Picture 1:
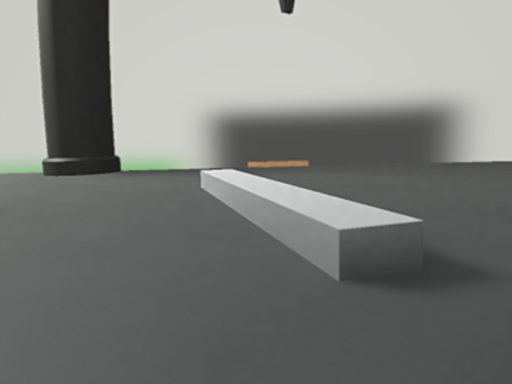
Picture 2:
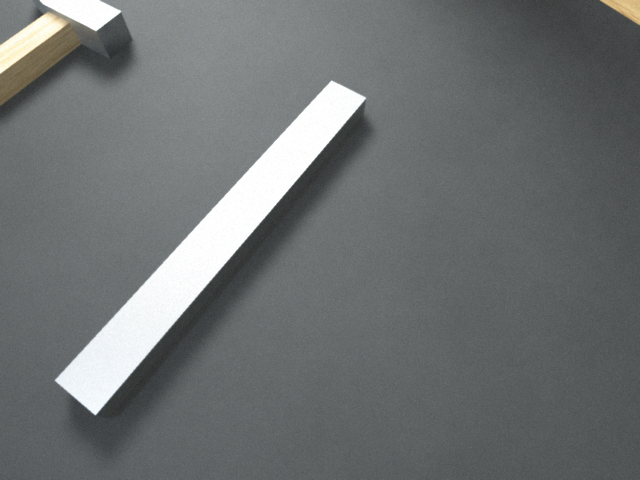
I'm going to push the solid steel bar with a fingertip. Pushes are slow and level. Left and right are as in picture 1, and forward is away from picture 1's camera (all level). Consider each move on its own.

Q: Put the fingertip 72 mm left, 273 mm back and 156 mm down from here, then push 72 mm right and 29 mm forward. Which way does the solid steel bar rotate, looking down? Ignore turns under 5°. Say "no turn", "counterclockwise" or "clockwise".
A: counterclockwise

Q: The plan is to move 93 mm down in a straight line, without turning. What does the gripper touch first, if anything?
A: Nothing

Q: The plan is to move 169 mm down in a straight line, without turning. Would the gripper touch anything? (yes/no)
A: yes

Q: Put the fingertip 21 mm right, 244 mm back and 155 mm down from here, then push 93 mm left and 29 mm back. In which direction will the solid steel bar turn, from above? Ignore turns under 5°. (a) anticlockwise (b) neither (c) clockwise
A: c

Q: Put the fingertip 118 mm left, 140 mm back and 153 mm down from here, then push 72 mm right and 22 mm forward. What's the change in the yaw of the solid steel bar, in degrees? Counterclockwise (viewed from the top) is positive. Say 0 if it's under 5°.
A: -15

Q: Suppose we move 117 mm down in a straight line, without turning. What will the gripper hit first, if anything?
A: Nothing
